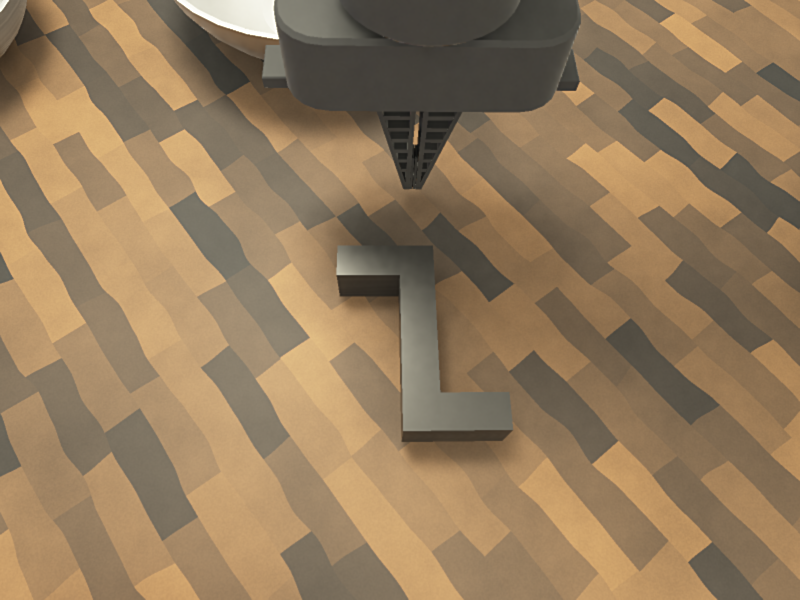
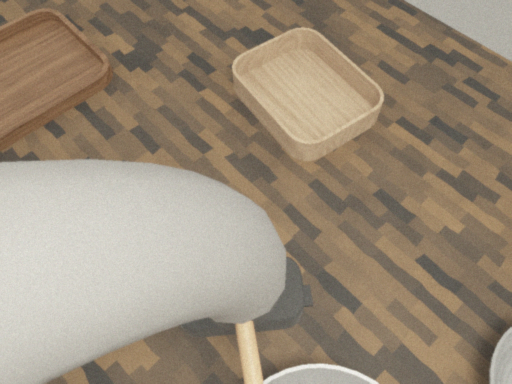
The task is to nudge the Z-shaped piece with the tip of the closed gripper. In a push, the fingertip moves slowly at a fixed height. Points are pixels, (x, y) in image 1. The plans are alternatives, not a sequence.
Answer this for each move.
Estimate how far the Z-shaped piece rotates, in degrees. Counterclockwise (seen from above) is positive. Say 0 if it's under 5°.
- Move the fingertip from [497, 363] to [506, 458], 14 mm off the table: -17
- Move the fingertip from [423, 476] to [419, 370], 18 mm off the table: 0
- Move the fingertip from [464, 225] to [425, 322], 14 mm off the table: 13
